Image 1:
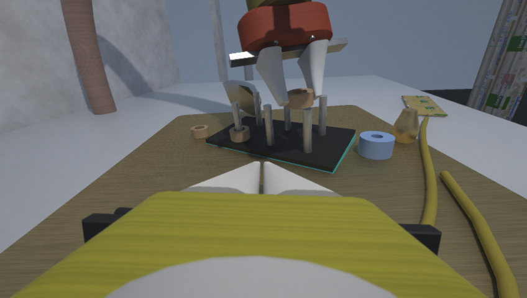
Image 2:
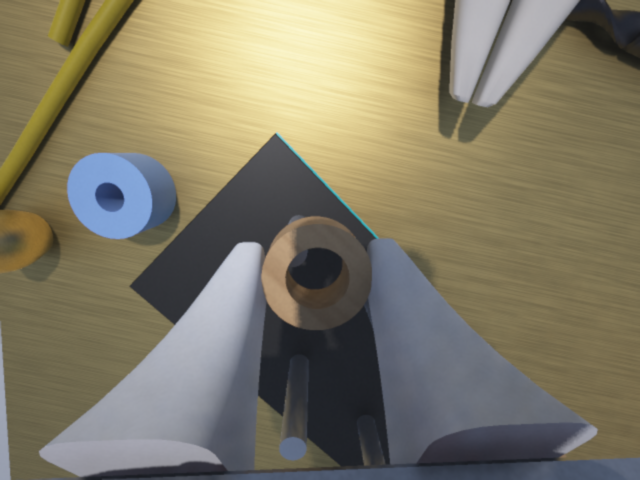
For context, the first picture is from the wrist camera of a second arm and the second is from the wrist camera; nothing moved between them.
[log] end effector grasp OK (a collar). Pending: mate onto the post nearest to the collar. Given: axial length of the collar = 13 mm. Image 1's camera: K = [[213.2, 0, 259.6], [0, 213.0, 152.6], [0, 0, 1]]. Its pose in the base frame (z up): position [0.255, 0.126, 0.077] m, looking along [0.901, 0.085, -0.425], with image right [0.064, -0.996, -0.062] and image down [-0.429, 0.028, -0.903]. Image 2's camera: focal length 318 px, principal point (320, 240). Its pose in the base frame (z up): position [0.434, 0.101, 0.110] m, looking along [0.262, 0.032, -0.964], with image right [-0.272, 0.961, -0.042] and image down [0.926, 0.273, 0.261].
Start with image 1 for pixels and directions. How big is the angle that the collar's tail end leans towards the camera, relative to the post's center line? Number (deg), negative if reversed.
1
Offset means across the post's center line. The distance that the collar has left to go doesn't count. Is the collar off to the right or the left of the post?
It's off to the left.
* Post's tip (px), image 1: (307, 108)
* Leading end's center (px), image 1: (300, 104)
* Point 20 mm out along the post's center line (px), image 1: (307, 87)
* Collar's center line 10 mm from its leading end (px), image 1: (299, 94)
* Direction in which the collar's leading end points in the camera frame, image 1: [0.15, 0.86, 0.49]
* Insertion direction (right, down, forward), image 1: [0.11, 0.87, 0.49]
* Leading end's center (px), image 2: (315, 263)
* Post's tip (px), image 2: (291, 252)
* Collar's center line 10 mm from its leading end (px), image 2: (317, 275)
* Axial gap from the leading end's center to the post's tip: 4.3 mm
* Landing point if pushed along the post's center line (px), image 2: (315, 259)
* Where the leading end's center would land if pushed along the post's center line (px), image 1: (300, 109)
